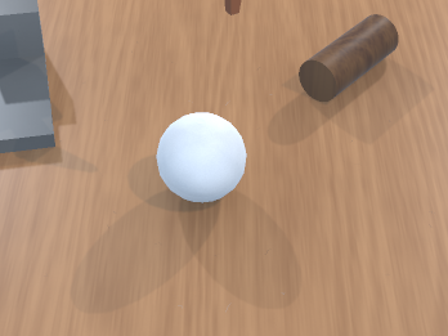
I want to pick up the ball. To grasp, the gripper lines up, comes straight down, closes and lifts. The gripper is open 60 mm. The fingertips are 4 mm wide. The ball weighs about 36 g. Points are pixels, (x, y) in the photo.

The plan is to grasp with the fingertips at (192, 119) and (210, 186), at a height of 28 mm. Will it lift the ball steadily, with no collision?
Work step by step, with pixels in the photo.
Way in: clear.
The fingers overlap it by 21 mm from their tips.
Width at the pads: 47 mm
Once gripped, the pads press on it about 10° from head-on.
Weight: about 36 g
Center of mass: (201, 157), 0 mm horizontally from the middle of where it's gripped
The pads can hold that.
Answer: Yes
